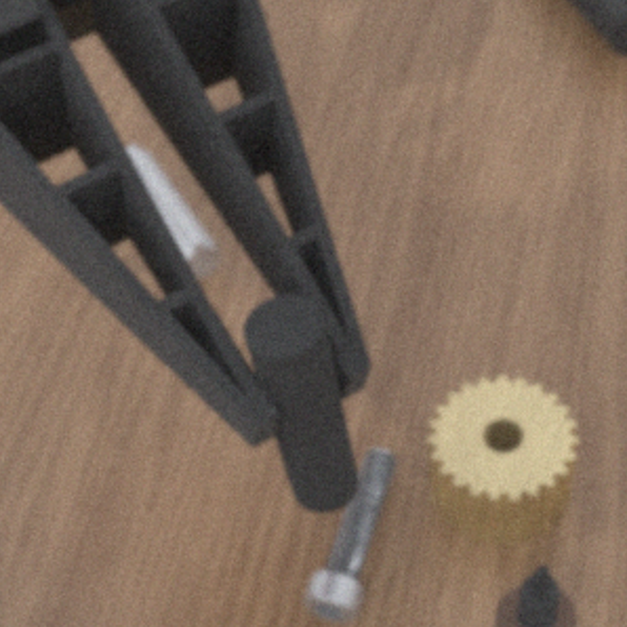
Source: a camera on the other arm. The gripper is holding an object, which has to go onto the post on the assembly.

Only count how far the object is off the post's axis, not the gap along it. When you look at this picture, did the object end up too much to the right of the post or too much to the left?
left
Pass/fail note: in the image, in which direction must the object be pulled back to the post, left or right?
Right
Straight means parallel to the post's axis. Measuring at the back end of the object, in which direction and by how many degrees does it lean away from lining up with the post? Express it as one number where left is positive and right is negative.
+2.8°
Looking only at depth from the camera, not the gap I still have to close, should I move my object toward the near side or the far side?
Toward the far side.
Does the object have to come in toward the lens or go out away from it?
out
